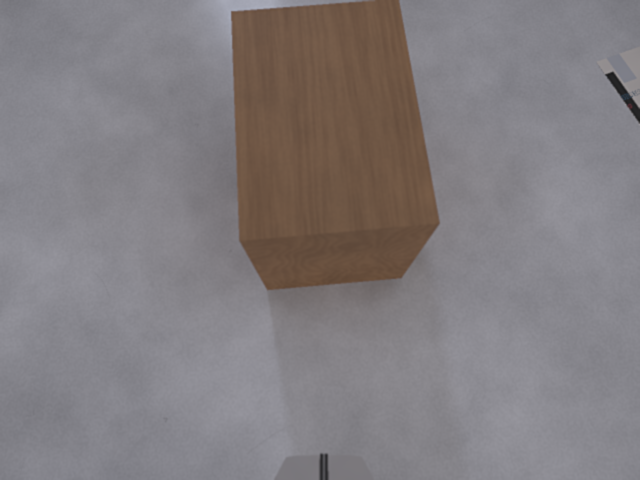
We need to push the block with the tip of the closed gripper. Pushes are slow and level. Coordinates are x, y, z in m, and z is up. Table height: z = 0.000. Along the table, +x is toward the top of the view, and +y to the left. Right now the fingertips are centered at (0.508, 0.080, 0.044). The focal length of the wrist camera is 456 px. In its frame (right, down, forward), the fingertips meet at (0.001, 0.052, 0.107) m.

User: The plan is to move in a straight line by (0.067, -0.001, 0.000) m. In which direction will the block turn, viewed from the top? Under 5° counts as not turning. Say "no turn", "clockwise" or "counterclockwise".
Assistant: no turn

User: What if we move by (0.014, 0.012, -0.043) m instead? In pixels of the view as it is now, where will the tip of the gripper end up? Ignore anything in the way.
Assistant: (287, 397)

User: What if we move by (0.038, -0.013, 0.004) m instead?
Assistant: (377, 298)

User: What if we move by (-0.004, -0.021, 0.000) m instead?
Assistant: (413, 479)

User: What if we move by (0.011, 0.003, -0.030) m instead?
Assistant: (312, 406)
